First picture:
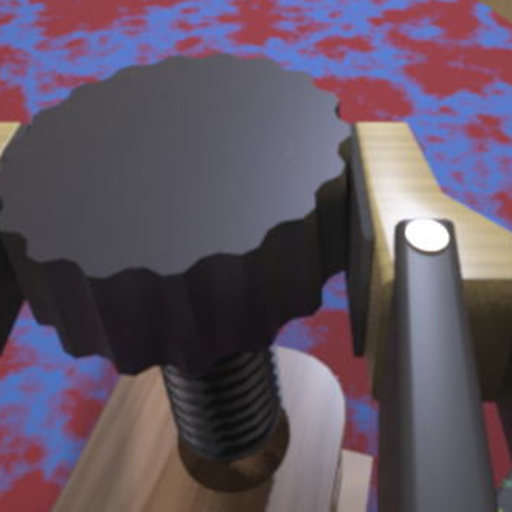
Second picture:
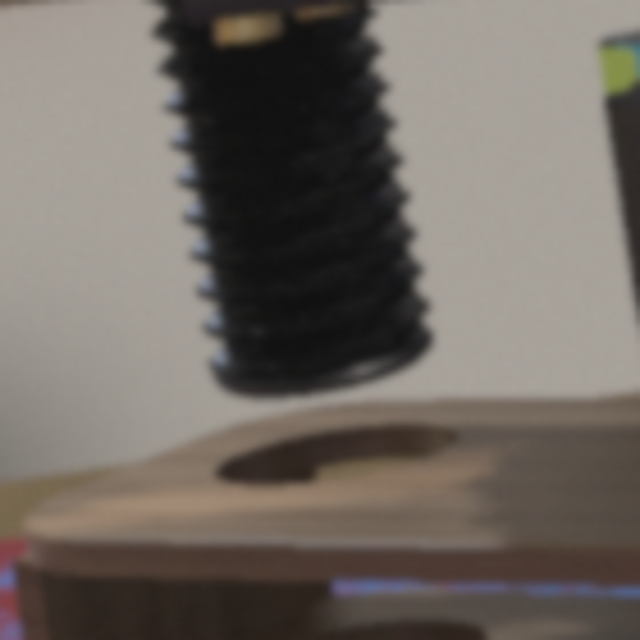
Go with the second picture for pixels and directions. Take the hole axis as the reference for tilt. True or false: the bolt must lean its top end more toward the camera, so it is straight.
False
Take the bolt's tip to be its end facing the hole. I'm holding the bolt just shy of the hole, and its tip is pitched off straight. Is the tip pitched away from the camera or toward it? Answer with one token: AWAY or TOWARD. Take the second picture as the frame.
AWAY
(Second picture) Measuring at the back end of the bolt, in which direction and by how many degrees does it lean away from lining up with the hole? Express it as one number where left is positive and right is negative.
+2°
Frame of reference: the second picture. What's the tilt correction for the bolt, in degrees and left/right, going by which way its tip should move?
2° left
